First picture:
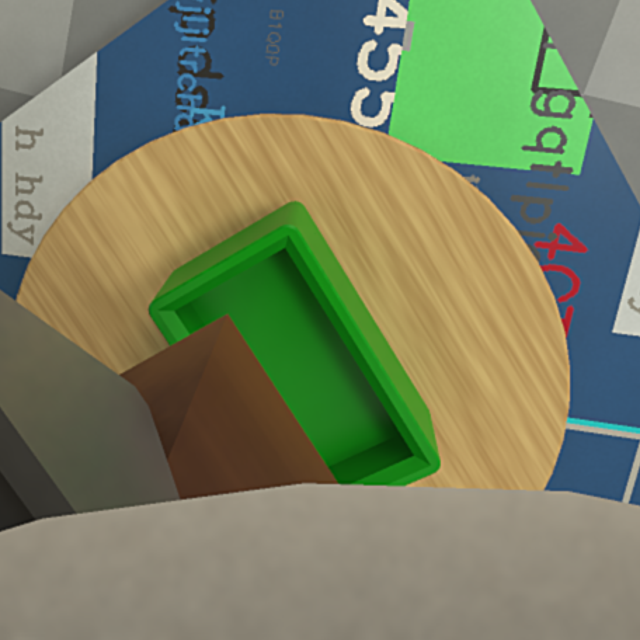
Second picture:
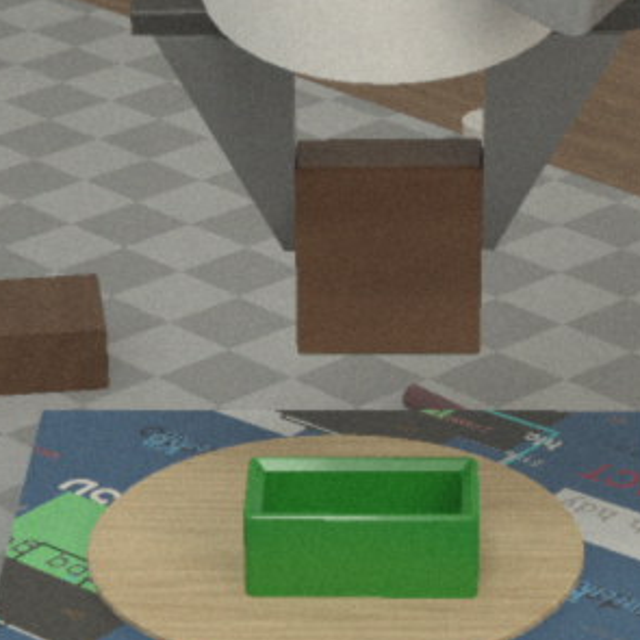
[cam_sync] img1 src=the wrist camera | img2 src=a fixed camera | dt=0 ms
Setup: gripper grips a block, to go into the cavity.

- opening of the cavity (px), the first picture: (293, 387)
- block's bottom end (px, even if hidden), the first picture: (250, 462)
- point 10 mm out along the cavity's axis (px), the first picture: (289, 411)
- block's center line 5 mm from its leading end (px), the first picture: (246, 480)
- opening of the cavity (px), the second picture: (362, 486)
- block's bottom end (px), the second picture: (388, 339)
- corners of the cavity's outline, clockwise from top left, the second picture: (265, 462), (461, 463), (462, 510), (260, 509)
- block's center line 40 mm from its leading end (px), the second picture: (388, 168)
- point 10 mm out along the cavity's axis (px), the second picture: (362, 446)
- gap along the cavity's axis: 36 mm
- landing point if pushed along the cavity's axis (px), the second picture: (388, 484)
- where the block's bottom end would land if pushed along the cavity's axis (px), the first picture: (272, 362)
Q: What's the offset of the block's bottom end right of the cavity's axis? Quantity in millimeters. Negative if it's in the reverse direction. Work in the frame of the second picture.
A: +6
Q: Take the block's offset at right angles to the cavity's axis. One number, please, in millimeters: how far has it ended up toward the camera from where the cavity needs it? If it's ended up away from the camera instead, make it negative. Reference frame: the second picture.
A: -1 mm
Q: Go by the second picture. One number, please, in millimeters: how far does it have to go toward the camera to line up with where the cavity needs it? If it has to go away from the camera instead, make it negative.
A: +1 mm
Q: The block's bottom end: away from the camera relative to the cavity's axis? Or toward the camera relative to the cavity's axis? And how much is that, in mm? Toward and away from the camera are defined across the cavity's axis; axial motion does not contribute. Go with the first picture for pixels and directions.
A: toward, 4 mm
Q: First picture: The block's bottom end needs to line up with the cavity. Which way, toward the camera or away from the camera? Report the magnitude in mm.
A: away, 4 mm
